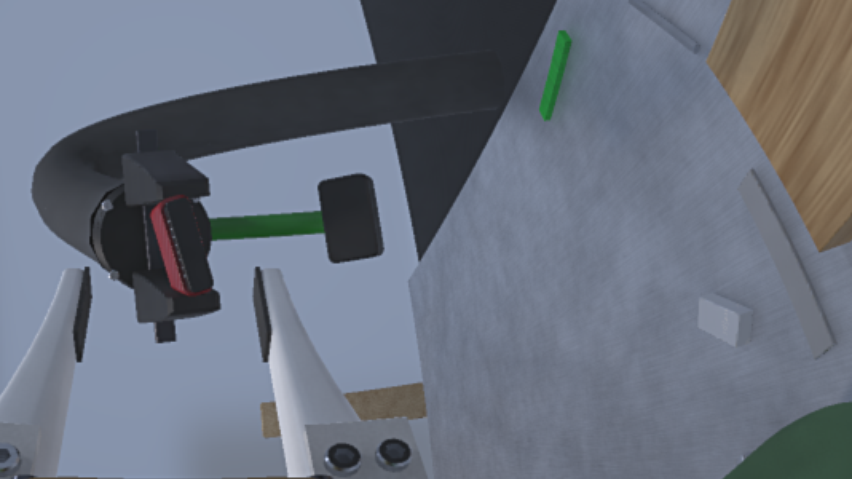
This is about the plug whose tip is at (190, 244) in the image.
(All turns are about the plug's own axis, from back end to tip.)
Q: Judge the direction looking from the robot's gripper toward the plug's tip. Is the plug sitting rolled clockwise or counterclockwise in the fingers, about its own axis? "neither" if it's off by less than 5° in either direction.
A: Clockwise
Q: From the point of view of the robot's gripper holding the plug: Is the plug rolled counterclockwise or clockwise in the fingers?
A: Clockwise
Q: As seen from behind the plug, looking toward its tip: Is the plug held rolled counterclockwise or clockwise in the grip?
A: Clockwise
